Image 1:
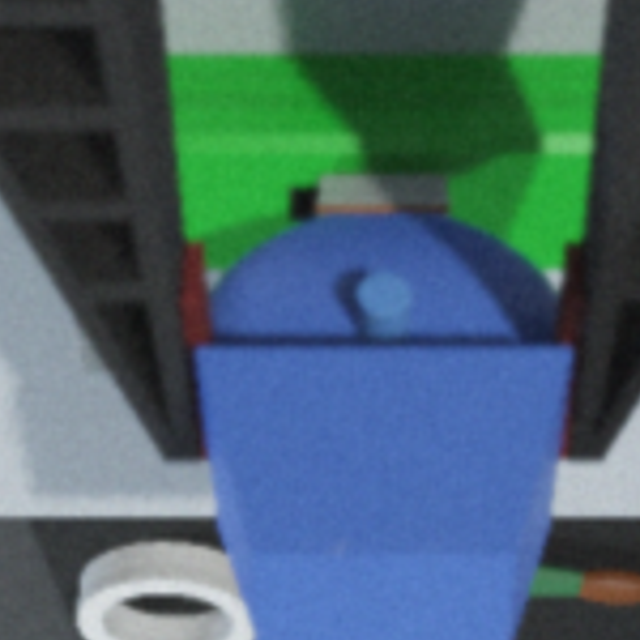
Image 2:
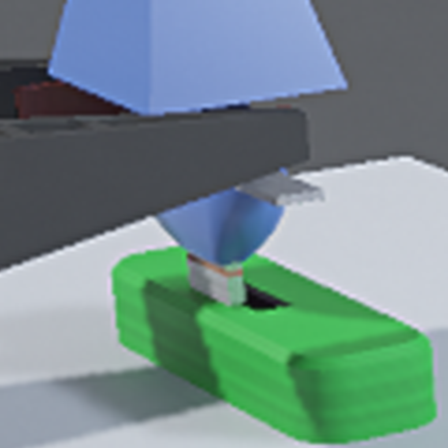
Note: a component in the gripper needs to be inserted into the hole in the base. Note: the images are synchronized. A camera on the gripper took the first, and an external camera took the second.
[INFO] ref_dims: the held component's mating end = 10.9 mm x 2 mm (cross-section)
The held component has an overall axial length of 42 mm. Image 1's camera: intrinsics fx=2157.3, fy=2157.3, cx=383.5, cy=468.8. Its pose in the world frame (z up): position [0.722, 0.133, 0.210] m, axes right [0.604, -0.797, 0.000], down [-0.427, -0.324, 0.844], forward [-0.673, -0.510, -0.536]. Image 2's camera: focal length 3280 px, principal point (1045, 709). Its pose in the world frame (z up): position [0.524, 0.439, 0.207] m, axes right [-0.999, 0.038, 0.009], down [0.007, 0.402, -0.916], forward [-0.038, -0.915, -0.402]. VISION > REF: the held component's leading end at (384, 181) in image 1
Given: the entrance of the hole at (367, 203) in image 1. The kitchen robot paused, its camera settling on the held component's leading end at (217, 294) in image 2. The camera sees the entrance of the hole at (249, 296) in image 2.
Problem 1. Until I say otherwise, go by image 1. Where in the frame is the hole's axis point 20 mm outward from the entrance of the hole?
(366, 394)

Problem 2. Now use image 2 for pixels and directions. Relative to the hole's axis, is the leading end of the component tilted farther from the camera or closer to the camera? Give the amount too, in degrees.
0.0°

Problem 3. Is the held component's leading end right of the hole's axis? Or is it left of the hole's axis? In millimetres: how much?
left, 4 mm

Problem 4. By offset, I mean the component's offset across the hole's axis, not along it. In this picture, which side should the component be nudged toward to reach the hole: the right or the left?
It should be nudged toward the right.

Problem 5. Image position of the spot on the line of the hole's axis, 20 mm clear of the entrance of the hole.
(235, 135)

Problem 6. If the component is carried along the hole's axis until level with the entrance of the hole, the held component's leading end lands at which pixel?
(217, 298)

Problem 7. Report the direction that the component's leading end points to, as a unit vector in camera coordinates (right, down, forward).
[-0.01, 0.92, 0.40]

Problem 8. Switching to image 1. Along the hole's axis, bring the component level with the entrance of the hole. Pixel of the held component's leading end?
(384, 176)

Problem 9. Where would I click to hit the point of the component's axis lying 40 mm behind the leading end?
(384, 593)

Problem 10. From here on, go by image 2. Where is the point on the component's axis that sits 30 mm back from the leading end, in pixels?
(193, 49)

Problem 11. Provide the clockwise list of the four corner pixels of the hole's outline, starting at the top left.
(213, 287), (239, 282), (286, 305), (260, 310)

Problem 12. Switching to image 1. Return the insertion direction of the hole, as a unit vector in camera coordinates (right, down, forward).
[0.00, -0.84, 0.54]

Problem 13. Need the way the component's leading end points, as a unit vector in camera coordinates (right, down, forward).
[0.00, -0.84, 0.54]

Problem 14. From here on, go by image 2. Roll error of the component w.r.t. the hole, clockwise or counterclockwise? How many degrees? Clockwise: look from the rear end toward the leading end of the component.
0.0°
